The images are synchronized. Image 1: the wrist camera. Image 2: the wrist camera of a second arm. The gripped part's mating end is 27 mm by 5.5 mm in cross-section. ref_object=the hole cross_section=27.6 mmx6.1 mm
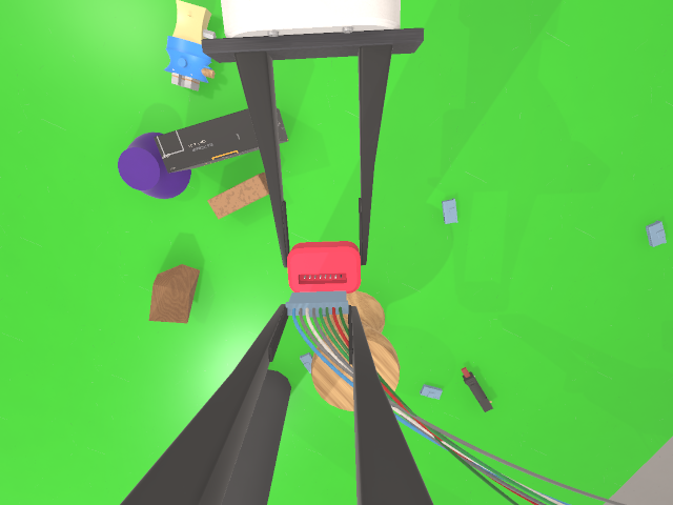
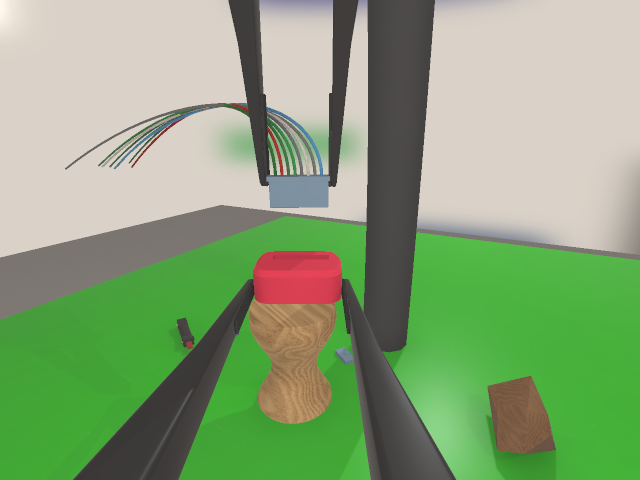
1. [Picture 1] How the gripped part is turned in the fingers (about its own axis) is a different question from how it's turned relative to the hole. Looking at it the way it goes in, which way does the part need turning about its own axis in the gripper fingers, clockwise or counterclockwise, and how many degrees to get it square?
3.3° clockwise
